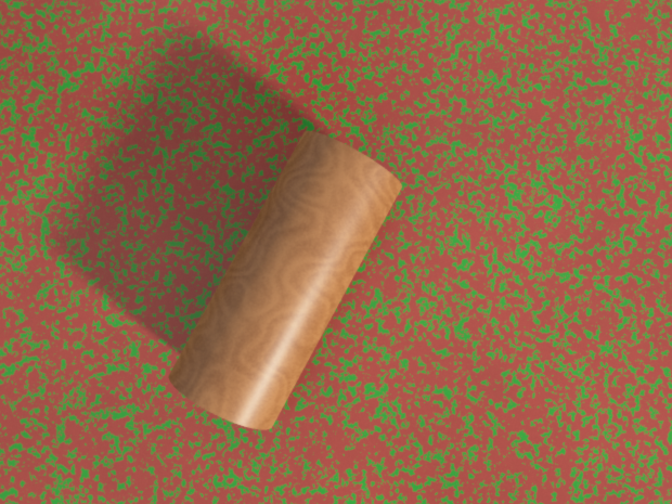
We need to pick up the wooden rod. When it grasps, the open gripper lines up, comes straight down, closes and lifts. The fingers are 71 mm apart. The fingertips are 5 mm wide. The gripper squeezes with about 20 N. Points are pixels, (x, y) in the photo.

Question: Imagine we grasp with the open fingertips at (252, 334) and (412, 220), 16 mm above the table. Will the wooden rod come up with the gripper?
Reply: No.
